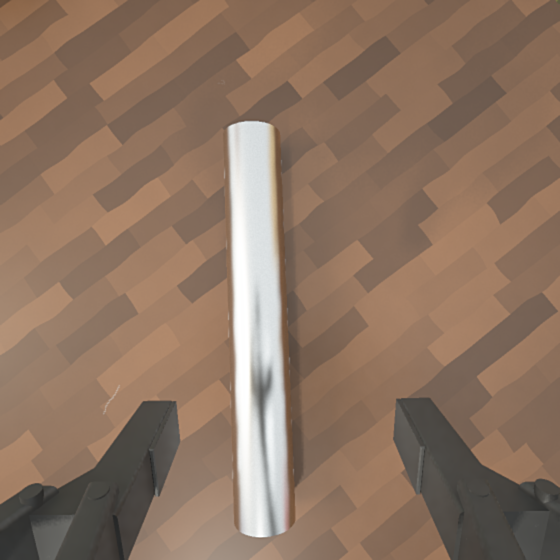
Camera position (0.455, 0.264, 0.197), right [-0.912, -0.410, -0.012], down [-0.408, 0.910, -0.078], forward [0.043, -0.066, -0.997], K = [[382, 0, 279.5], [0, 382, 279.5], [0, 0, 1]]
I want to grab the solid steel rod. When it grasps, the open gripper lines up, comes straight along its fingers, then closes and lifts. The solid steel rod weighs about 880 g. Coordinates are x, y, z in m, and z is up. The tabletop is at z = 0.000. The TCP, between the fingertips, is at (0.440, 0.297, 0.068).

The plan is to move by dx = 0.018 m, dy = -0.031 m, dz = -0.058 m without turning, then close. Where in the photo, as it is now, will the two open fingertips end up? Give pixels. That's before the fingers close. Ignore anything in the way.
(205, 311) and (350, 309)

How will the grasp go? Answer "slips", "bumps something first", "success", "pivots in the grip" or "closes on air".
success
